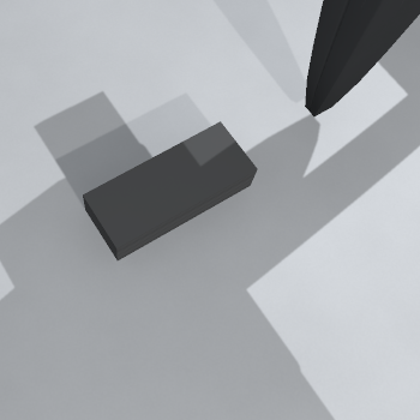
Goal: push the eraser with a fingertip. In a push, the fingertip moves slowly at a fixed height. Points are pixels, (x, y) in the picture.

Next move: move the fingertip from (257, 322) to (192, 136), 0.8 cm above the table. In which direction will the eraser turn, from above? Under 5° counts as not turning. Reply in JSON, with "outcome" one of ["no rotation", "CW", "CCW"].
{"outcome": "CCW"}
